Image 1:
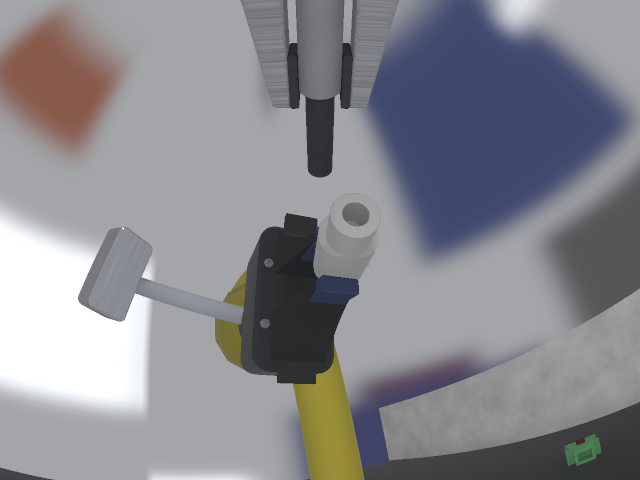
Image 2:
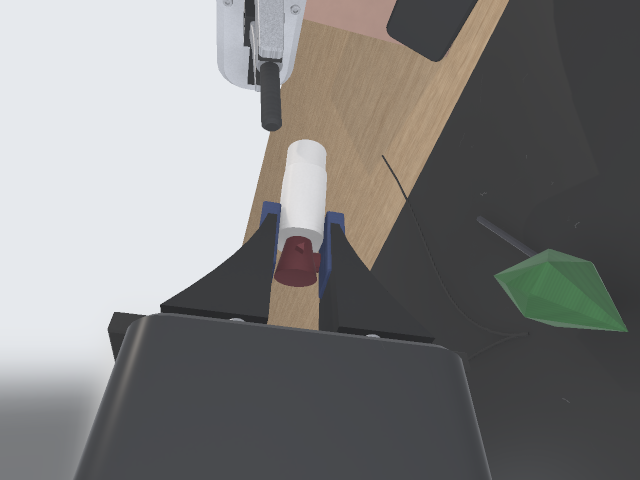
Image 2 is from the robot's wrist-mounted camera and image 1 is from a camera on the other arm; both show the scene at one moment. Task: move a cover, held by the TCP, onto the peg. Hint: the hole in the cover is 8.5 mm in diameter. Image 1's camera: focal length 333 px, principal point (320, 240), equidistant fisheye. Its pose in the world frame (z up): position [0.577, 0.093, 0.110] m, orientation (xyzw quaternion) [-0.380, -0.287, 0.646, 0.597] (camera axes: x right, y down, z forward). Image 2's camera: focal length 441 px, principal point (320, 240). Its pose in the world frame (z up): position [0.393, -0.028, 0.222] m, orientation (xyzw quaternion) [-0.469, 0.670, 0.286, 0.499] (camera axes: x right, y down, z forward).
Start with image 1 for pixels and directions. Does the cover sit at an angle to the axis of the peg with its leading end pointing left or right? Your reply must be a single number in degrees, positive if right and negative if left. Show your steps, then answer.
Leading end at (356, 214)
50 mm back along its center line: (336, 271)
If it were straight, that would be at (345, 287)
The difference has a component of 10.1 px left
At about 2.31 px/mm, that's 10.1 / 2.31 = 4.4 mm
Its tail end leans asin(4.4 / 50) = 5° that way, so its leading end points right
Final answer: 5

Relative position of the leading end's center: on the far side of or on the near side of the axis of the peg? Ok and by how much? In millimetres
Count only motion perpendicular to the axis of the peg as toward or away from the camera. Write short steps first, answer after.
Image 1: leading end at (356, 214), peg at (319, 171)
Image 2: leading end at (307, 152), peg at (271, 127)
Let g be the gap along the axis, d the offset away from image 1's camera, and s the offset to the right in image 1
s ≈ 12.0 mm
In image 1 it looks 12.6 mm out along the axis: 0.72 g - 0.69 d + 0.05 s = 12.6
In image 2 it looks 13.9 mm across the axis (right is positive): -1.0 d - 0.05 s = 13.9
Solving: g = 2.8 mm, d = -14.5 mm
Final answer: 14.5 mm to the near side

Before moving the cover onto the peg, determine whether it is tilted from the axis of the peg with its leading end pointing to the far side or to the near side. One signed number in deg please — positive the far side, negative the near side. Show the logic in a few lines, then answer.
Leading end at (356, 214)
50 mm back along its center line: (336, 271)
If it were straight, that would be at (345, 287)
The difference has a component of 14.5 px to the far side
At about 2.05 px/mm, that's 14.5 / 2.05 = 7.1 mm
Its tail end leans asin(7.1 / 50) = 8° that way, so its leading end points to the near side
Final answer: -8

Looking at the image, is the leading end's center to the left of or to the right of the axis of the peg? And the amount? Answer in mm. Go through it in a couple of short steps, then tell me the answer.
Leading end at (356, 214), peg at (319, 171)
Gap along the axis ≈ 2.7 mm
Pushed straight on, it lands at (356, 208)
Its miss has a component of 38.9 px right
Scale that way ≈ 3.23 px/mm
Offset = 38.9 / 3.23 = 12.0 mm
Final answer: 12.0 mm right
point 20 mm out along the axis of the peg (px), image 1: (319, 210)
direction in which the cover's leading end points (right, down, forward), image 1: [0.08, -0.43, -0.90]
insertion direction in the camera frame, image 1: [0.00, -0.56, -0.83]
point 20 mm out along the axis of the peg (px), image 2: (273, 172)
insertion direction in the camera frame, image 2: [-0.07, -0.92, 0.40]
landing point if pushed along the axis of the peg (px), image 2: (306, 146)

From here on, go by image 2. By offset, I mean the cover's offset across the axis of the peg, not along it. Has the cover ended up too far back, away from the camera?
Yes
